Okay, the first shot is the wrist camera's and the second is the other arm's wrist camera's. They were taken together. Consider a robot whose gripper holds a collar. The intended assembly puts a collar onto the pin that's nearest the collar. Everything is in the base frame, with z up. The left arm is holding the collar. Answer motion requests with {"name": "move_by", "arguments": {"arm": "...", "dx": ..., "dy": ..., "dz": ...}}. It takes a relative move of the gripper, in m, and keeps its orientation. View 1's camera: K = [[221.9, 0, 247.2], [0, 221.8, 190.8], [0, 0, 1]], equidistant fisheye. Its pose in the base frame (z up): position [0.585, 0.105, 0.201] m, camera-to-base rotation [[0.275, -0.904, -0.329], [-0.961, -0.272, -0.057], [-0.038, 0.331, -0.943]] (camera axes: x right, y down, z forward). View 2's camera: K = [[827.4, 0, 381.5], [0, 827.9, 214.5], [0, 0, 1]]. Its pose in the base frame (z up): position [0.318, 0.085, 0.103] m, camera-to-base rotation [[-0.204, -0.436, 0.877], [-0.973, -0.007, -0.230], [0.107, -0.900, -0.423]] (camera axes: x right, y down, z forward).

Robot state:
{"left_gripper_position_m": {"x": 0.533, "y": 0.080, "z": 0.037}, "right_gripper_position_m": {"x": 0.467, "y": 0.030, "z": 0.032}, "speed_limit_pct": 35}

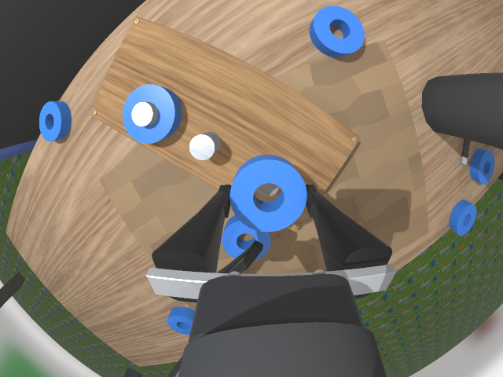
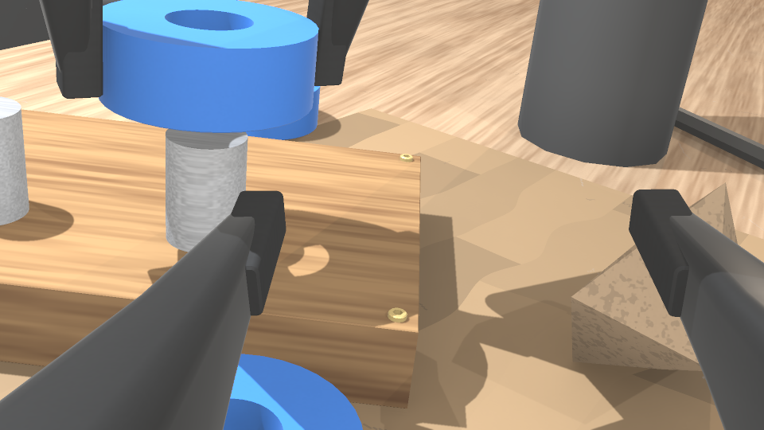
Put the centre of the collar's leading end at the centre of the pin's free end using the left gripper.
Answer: {"name": "move_by", "arguments": {"arm": "left", "dx": 0.000, "dy": 0.000, "dz": -0.011}}
